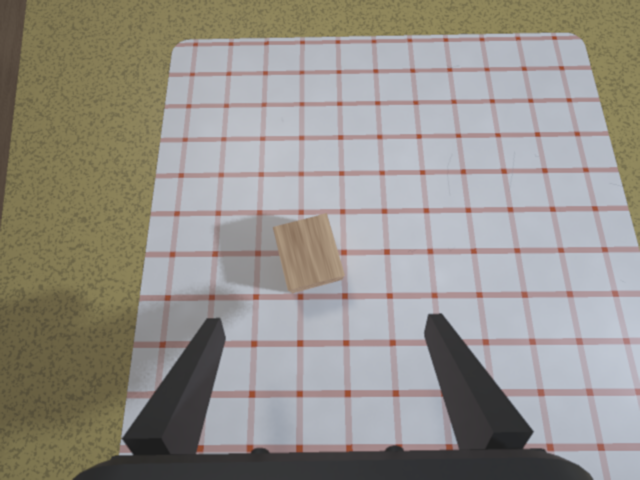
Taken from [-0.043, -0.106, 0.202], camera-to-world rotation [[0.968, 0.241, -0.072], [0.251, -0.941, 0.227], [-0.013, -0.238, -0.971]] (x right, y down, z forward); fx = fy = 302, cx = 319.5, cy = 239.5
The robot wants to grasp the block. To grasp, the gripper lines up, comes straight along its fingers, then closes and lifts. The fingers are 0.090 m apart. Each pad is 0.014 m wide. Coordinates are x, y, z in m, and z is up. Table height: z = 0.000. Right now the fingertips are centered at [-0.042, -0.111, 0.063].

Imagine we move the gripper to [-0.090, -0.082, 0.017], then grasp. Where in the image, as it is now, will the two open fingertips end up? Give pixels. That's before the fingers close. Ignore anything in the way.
[190, 257] and [333, 253]

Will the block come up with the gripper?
No

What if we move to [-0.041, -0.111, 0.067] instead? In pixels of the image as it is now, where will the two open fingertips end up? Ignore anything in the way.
[222, 328] and [430, 324]

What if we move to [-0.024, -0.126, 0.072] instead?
[246, 377] and [470, 373]

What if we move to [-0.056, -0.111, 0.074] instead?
[182, 319] and [400, 315]

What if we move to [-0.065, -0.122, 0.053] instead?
[176, 336] and [365, 332]
